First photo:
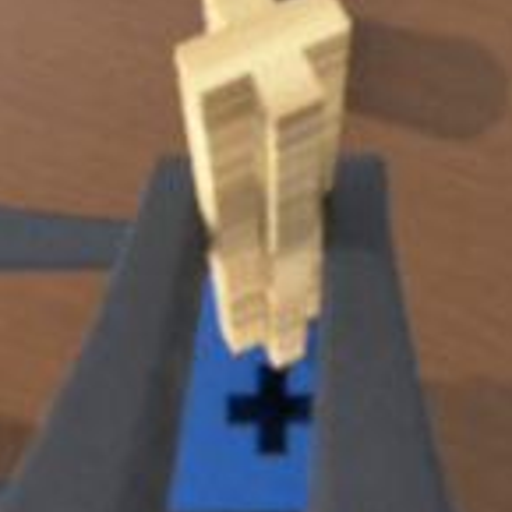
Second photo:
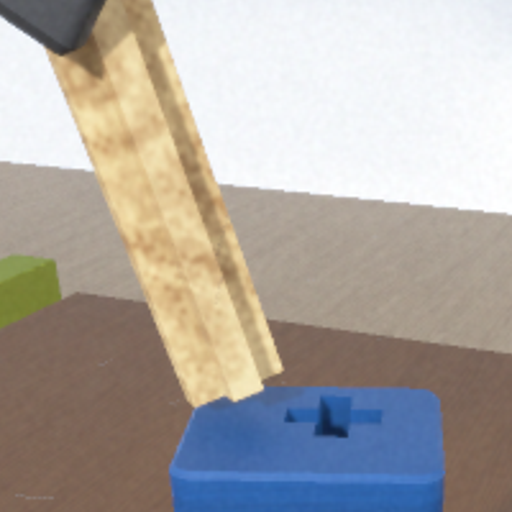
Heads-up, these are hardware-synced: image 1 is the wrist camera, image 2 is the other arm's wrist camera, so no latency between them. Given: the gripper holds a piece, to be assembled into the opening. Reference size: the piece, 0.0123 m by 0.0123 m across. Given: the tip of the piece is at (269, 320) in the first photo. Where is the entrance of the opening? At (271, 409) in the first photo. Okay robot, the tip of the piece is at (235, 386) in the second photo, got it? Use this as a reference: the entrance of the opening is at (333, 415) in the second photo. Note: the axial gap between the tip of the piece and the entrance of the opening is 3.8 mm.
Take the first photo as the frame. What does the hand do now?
Swing the piece's tail end 4° left and 17° toward the bottom of the picture, pivoting on its tip. Twist it 26° clockwise, as seen from its tail end. Shift the piece 13 mm toward the bottom of the picture. Then guide it straight in.

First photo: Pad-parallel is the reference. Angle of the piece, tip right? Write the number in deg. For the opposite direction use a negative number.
-4

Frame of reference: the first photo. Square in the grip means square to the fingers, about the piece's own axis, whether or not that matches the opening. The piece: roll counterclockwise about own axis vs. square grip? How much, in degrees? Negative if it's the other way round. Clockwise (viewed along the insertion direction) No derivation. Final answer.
+27
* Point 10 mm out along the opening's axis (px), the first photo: (265, 419)
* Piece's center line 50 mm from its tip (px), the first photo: (267, 207)
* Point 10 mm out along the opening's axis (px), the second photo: (332, 342)
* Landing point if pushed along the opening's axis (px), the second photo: (237, 413)
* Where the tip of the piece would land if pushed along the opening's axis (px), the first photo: (272, 318)

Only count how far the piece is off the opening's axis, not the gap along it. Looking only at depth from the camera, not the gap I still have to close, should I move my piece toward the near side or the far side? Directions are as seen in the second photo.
Toward the near side.

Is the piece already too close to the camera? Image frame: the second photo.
No

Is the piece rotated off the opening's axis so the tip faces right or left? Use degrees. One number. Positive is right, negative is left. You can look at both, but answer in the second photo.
+16

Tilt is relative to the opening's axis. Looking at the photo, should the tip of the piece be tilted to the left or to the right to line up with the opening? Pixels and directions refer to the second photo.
To the left.
